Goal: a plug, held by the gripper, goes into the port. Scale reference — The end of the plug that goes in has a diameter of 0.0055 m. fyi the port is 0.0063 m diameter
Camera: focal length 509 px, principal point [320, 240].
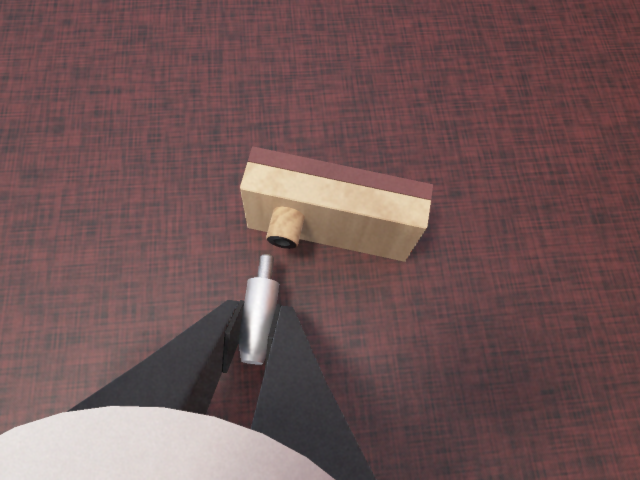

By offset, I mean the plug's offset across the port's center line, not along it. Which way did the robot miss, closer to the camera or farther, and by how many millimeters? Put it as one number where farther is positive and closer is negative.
+8.3 mm
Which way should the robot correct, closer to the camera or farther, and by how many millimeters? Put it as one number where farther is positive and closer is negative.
-8.3 mm
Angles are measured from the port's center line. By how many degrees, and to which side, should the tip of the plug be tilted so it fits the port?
6° to the right
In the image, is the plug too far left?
Yes
